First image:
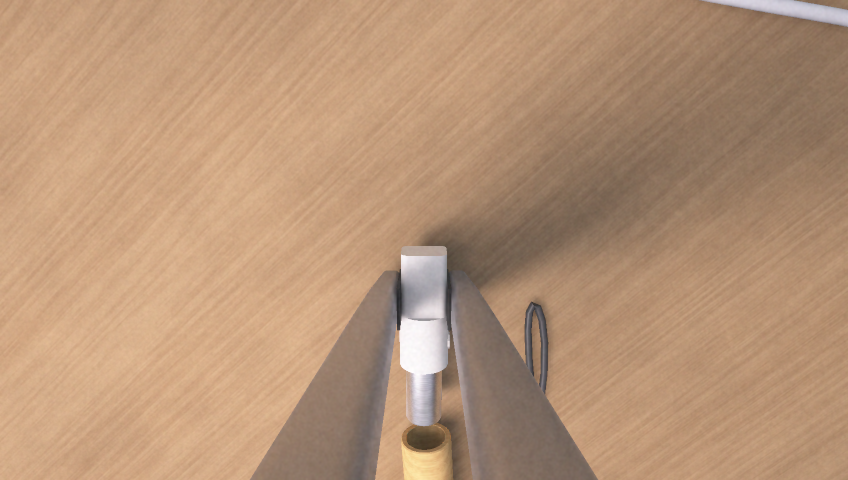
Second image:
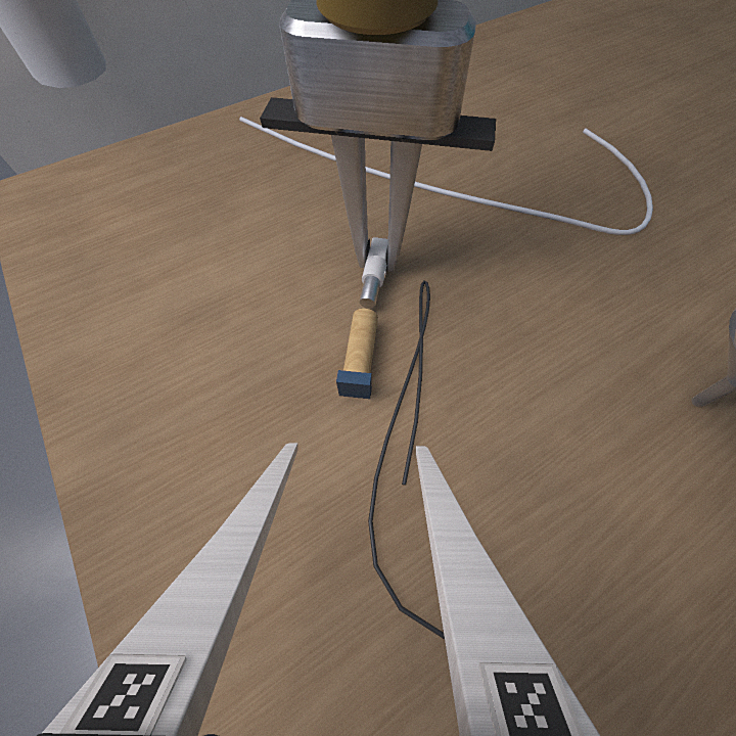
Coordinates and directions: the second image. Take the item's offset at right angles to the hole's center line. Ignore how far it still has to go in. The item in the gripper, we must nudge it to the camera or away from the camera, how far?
Away from the camera, 2 mm.
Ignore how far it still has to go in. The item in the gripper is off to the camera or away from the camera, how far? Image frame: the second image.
To the camera, 2 mm.
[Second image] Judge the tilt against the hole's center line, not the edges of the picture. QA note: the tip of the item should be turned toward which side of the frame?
Right
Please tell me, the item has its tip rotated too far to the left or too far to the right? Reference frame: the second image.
Too far to the left.
